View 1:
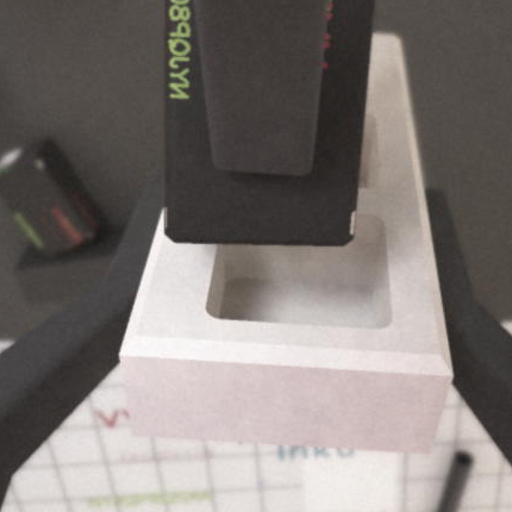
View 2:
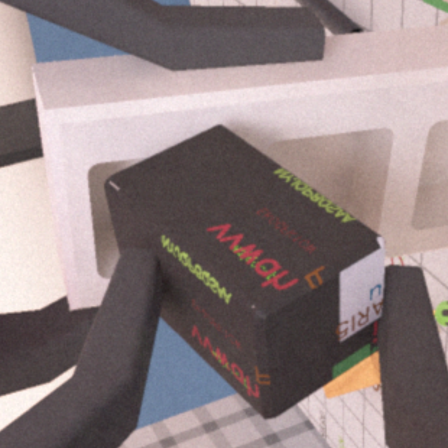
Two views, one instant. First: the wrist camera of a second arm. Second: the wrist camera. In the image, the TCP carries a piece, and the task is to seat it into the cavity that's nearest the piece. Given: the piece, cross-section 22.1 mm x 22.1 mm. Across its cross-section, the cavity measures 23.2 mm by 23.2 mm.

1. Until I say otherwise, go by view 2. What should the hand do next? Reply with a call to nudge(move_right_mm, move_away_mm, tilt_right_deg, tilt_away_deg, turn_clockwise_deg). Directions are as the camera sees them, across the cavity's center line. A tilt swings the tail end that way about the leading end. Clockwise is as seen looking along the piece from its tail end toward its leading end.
nudge(-2.3, 5.9, -19, -6, 7)
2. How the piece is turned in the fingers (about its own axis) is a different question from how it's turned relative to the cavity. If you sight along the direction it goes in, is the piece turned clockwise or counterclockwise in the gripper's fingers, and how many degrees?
Counterclockwise, 8 degrees
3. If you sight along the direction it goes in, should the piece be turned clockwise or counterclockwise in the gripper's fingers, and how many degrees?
Clockwise, 8 degrees
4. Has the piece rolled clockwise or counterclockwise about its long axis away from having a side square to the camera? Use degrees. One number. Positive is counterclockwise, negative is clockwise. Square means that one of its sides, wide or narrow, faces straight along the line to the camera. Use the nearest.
-31
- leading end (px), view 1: [255, 218]
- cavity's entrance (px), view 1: [301, 262]
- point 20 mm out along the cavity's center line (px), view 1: [311, 132]
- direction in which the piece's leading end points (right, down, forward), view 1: [-0.07, 0.94, 0.34]
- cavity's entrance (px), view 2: [161, 215]
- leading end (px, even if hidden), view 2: [171, 204]
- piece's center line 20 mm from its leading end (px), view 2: [247, 268]
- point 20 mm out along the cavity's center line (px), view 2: [190, 288]
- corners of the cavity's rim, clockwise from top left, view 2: [86, 164], [228, 147], [226, 260], [98, 280]
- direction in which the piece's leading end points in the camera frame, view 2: [-0.61, -0.54, 0.58]
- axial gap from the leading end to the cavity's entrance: 6.4 mm
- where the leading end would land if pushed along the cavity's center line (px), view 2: [162, 183]
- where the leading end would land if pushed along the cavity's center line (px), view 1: [254, 256]
